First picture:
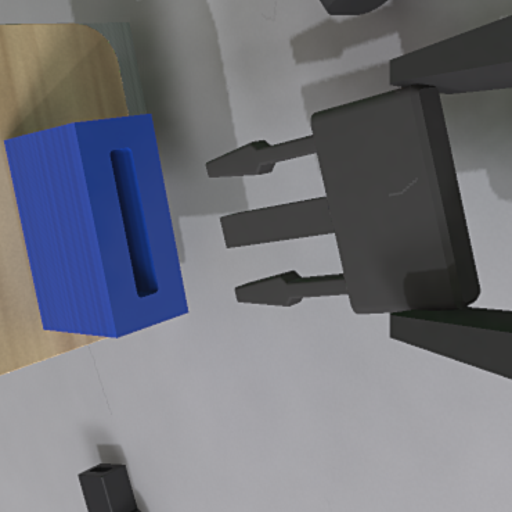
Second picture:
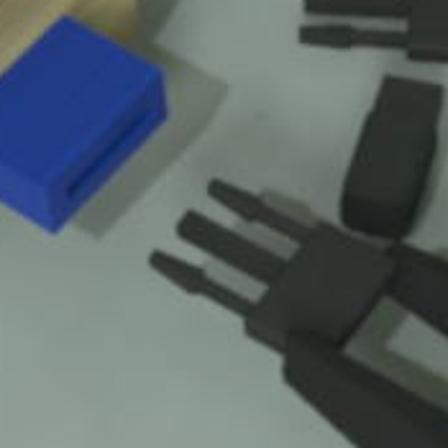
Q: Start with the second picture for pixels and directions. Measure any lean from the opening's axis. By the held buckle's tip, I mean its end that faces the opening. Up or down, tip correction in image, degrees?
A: Up 2°

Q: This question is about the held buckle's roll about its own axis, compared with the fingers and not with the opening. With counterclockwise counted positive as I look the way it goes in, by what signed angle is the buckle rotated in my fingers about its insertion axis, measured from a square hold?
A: 11°

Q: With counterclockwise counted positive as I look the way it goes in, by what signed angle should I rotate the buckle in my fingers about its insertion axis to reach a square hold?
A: -11°

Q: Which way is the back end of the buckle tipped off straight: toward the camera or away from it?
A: The back end is tipped away from the camera.

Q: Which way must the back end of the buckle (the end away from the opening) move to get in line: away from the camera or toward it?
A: Toward it

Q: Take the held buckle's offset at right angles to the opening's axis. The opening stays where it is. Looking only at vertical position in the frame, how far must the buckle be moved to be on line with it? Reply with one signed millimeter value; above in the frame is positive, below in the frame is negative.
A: +5.5 mm

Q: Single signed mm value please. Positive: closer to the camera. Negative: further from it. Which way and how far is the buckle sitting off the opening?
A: -2.5
